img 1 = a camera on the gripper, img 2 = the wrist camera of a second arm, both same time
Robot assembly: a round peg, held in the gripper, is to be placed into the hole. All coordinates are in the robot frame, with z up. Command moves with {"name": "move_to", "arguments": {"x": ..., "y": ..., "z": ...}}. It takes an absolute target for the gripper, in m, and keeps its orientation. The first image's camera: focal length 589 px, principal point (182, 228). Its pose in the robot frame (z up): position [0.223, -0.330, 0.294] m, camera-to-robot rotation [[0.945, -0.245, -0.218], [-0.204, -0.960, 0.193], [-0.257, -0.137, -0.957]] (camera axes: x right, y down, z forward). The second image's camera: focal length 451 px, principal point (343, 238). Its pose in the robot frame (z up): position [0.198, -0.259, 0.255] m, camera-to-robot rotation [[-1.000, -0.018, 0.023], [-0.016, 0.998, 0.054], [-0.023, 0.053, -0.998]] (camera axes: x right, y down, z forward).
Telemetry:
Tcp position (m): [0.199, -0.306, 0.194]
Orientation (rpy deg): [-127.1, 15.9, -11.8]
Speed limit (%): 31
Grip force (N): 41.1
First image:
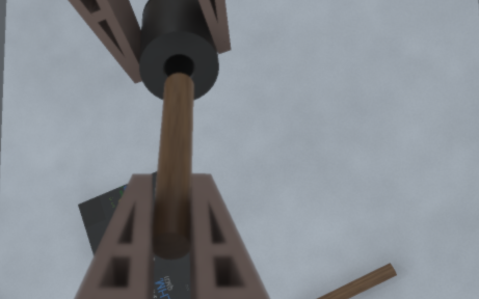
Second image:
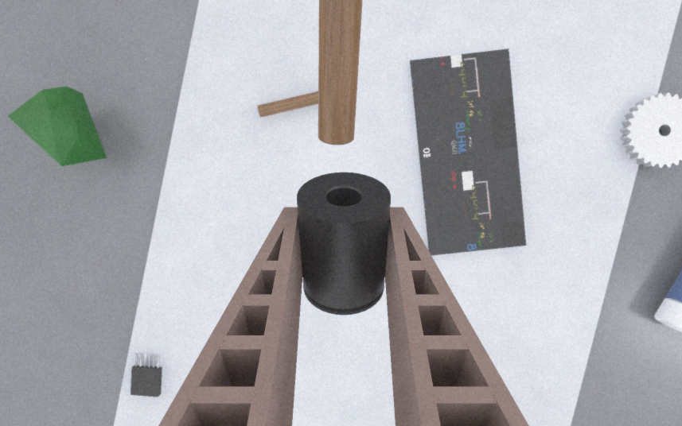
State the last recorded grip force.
41.1 N

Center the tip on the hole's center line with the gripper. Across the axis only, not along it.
{"name": "move_to", "arguments": {"x": 0.198, "y": -0.309, "z": 0.190}}
